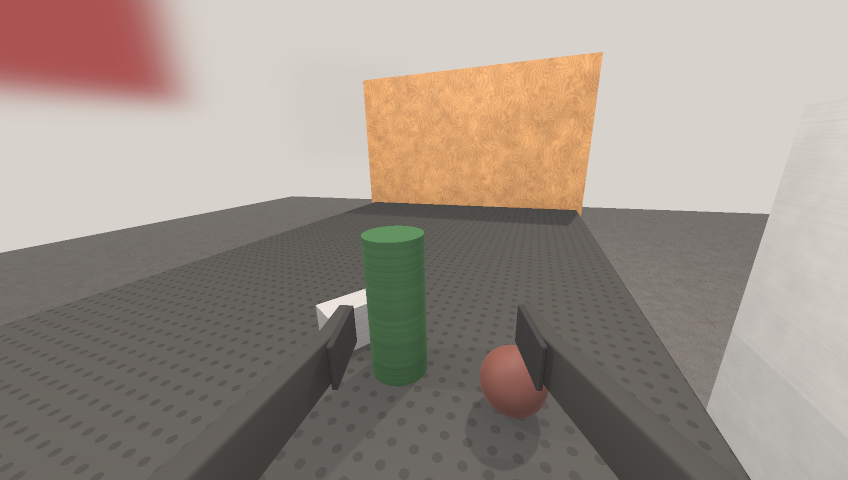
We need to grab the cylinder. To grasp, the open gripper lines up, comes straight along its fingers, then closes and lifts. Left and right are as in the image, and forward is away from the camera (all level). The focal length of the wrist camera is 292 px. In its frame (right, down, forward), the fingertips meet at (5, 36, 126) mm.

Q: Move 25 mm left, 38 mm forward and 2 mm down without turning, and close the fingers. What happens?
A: It slips out as the fingers close.

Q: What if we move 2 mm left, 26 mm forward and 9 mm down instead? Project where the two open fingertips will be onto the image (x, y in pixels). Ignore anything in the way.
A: (363, 310) and (495, 310)

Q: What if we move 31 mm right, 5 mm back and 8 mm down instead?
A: (427, 344) and (592, 344)
